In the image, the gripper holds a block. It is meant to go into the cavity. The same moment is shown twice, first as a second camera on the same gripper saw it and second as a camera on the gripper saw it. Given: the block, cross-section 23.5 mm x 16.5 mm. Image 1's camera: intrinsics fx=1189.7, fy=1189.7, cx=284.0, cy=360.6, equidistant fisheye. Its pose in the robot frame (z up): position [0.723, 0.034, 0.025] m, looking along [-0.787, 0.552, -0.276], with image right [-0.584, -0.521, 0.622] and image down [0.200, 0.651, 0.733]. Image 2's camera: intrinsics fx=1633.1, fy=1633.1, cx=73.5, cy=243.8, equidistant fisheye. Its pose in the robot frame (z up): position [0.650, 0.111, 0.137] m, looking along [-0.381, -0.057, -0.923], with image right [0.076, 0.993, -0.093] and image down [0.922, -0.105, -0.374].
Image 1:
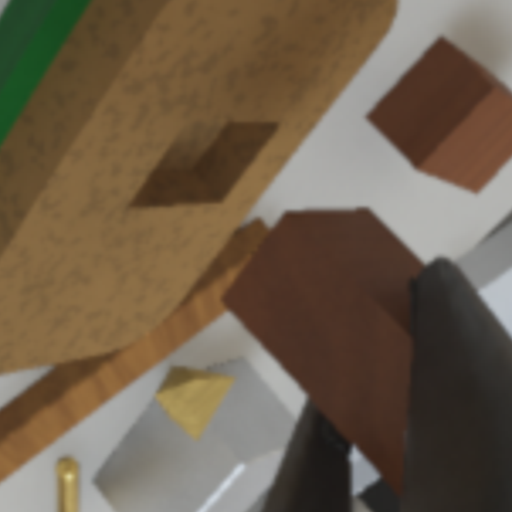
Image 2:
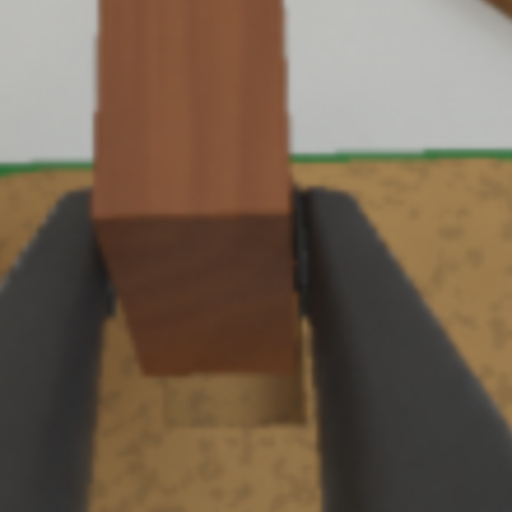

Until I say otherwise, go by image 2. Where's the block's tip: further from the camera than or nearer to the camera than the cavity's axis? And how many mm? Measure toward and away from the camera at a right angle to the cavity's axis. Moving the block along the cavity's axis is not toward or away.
0 mm
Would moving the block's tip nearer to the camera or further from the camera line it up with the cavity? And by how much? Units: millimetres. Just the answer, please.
0 mm
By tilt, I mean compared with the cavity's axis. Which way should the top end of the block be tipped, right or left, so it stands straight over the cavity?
It should be tipped right.
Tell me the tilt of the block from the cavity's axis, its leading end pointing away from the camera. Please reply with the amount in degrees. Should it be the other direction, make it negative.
0
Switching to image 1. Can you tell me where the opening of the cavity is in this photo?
[206, 164]
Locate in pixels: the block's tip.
[296, 251]
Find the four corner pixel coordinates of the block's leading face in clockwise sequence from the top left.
[285, 209], [368, 206], [305, 287], [218, 299]
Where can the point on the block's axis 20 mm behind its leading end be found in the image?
[390, 348]
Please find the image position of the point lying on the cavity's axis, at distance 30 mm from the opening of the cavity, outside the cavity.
[334, 308]
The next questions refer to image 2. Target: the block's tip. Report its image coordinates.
[219, 274]
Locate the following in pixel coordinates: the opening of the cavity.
[233, 333]
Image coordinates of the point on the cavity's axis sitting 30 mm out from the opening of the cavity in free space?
[233, 240]
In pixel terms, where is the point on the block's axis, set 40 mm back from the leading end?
[194, 114]
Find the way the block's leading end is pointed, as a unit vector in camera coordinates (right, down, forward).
[0.14, 0.37, 0.92]
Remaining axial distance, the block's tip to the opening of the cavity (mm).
20 mm
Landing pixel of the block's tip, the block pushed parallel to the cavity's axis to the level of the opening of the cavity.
[221, 333]
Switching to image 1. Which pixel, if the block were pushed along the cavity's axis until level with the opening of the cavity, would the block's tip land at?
[212, 156]
